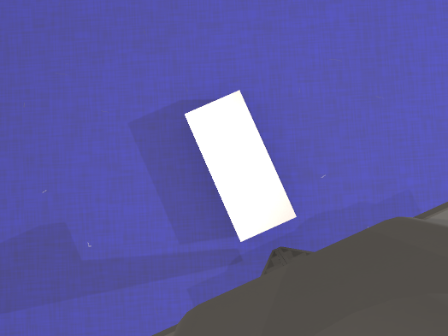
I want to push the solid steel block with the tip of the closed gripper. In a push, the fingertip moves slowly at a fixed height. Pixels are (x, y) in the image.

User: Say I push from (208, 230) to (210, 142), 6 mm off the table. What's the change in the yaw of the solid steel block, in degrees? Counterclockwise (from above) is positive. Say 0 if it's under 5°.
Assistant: -12
